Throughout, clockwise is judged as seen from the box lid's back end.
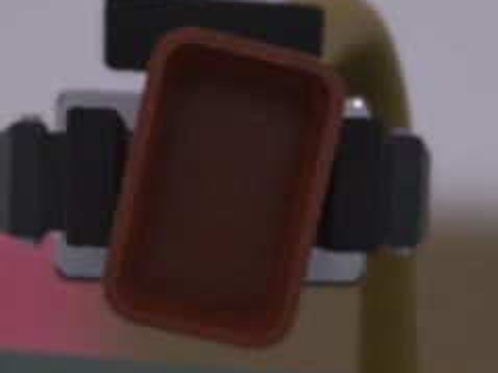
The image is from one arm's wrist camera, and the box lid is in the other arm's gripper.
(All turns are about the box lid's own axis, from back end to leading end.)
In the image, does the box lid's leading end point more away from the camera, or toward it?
Toward
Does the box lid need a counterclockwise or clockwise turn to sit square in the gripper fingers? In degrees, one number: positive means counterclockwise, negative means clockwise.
-12
